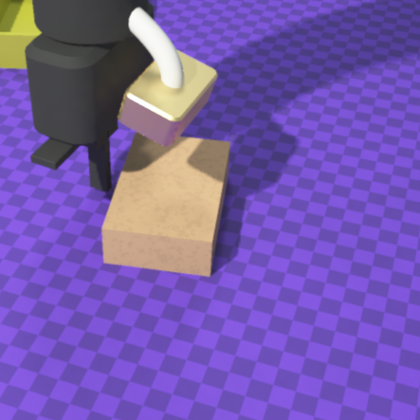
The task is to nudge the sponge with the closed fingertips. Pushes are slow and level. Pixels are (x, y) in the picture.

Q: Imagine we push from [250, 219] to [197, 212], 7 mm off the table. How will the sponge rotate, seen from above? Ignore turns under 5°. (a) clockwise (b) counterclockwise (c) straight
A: c
